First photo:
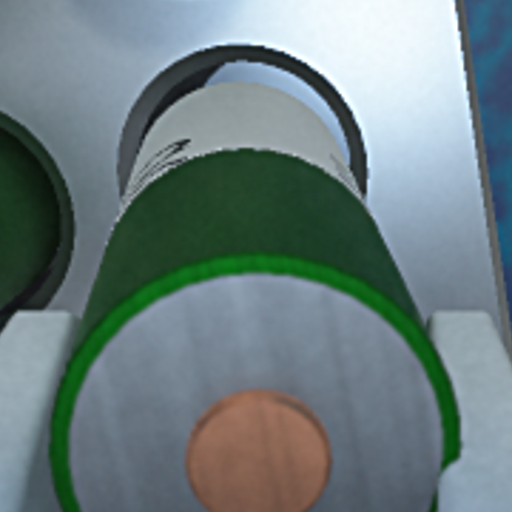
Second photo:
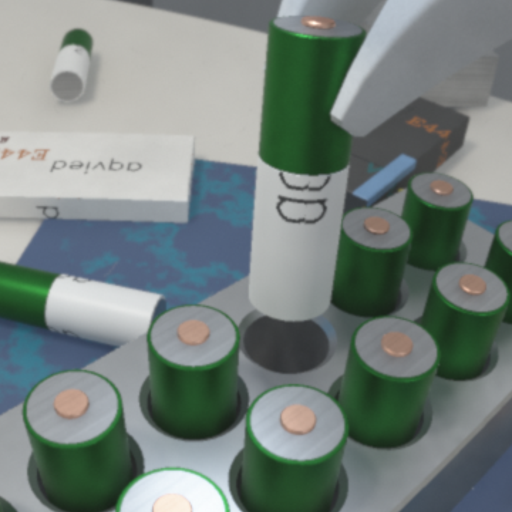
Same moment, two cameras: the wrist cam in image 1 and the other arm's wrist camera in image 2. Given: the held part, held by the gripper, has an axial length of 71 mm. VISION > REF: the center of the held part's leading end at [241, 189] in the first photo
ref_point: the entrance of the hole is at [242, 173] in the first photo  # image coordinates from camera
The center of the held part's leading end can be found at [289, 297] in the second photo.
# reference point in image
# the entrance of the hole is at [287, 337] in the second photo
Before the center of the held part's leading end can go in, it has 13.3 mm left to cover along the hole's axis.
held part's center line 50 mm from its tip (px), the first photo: [250, 338]
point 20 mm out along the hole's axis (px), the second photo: [294, 280]
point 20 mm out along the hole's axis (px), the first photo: [223, 197]
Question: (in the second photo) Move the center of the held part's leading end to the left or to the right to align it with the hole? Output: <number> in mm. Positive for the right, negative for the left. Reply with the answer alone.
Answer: 0.7
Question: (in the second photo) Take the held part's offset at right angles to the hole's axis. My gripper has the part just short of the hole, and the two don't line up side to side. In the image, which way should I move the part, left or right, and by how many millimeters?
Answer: Right, 0.7 mm
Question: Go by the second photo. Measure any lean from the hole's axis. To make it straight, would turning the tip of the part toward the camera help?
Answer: No
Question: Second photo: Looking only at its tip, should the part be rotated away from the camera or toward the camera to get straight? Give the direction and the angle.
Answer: Away from the camera, 7°
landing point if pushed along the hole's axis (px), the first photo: [252, 173]
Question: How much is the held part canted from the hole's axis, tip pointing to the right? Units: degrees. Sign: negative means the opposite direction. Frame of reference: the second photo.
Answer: 1
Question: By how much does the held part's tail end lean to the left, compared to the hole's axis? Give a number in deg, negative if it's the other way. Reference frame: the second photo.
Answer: 1
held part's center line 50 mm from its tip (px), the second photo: [308, 112]
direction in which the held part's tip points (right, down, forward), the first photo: [-0.10, -0.34, 0.94]
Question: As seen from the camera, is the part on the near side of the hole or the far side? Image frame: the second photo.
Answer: far
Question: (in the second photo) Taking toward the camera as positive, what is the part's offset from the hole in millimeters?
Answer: -0.8 mm
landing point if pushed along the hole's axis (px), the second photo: [284, 334]
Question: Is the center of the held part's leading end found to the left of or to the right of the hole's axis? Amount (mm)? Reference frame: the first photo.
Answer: right, 1.1 mm
